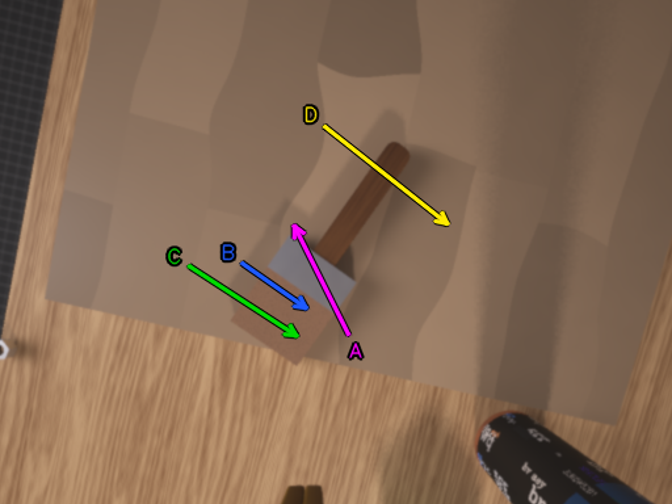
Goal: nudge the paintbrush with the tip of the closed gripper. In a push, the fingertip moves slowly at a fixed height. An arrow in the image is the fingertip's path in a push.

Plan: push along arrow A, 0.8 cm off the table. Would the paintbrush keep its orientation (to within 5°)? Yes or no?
No
